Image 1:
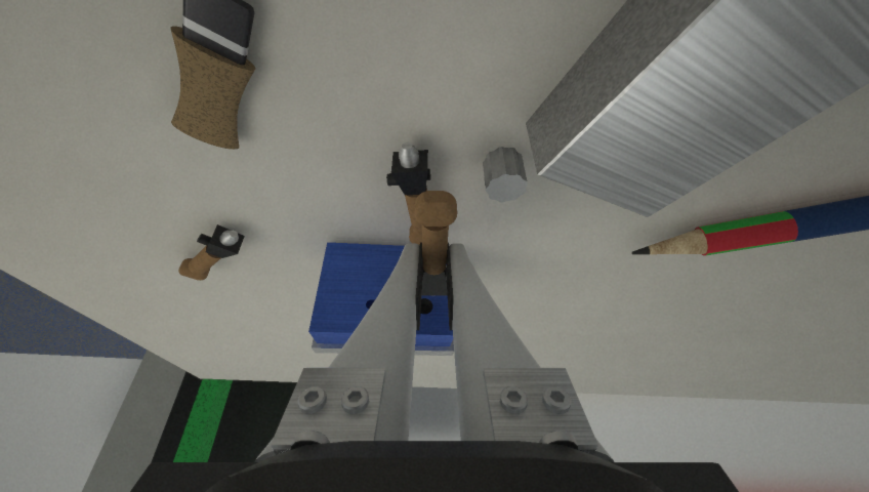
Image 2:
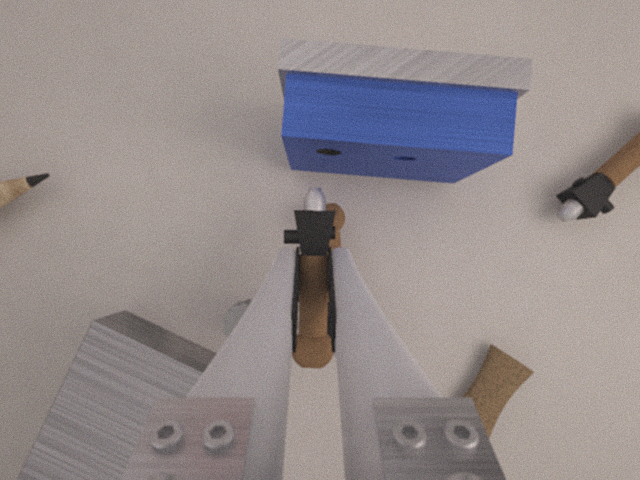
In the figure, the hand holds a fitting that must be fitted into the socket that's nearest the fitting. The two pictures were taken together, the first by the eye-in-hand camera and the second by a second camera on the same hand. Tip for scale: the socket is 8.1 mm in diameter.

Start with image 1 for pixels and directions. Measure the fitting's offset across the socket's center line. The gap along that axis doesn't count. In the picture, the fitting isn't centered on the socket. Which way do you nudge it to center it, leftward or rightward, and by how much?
Leftward, 3.1 mm

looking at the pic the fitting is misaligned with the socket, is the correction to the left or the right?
to the left

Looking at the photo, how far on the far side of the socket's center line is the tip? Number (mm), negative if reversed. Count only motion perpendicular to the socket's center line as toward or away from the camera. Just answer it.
2.3

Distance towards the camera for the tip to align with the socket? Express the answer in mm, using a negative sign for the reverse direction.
2.3

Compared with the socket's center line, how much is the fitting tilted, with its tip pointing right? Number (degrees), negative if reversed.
5

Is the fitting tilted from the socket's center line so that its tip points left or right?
Right

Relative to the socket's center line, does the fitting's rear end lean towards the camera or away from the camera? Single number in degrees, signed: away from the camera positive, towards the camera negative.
5
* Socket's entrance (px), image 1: [424, 306]
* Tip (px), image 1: [433, 292]
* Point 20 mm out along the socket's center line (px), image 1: [427, 288]
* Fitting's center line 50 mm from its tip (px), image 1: [435, 216]
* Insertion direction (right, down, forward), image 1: [-0.08, 0.54, 0.84]
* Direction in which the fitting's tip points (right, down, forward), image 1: [-0.02, 0.63, 0.78]
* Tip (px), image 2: [315, 187]
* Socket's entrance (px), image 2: [328, 152]
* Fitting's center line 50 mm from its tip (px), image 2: [312, 339]
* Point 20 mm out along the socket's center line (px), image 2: [323, 215]
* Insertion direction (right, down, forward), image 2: [0.08, -1.00, 0.00]
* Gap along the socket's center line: 11.3 mm
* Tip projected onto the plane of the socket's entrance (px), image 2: [318, 152]
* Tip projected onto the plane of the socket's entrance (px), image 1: [431, 302]

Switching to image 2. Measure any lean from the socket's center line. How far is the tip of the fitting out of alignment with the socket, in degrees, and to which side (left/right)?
4 degrees, left

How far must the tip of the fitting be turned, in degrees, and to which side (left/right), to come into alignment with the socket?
4 degrees, right

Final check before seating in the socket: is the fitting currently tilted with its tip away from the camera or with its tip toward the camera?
It is tilted with its tip 6° toward the camera.

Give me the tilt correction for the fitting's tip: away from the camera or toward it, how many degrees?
Away from the camera, 6°

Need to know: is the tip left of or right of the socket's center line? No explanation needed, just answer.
Left

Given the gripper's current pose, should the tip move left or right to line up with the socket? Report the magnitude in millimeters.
Right, 3.4 mm
